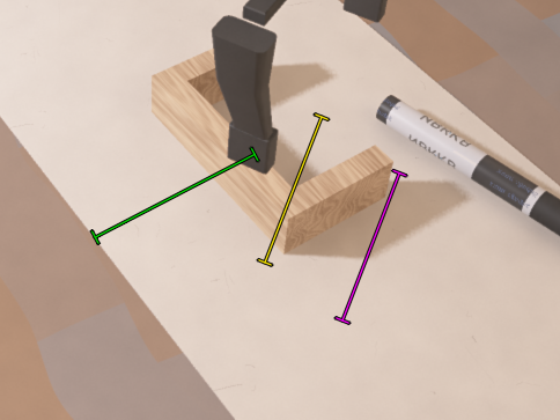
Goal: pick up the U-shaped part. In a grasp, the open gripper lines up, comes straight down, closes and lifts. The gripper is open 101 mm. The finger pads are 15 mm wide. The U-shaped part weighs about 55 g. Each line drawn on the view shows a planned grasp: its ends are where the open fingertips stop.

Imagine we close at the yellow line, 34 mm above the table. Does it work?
No
